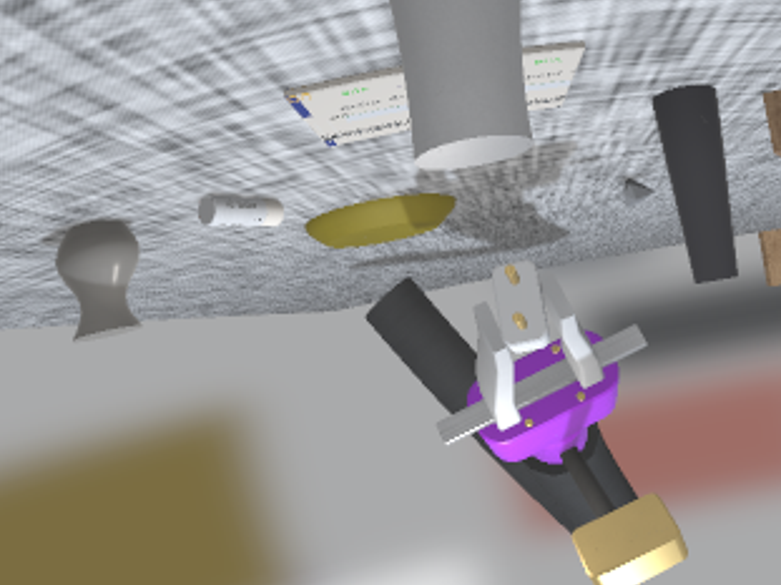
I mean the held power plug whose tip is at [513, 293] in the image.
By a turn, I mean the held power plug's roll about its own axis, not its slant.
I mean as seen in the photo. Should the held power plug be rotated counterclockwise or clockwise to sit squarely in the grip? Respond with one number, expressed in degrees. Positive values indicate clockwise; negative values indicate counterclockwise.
-16
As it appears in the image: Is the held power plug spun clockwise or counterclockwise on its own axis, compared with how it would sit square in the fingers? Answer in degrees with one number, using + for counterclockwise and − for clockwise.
-16
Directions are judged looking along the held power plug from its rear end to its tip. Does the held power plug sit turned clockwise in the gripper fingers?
No
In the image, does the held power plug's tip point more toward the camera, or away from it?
Toward
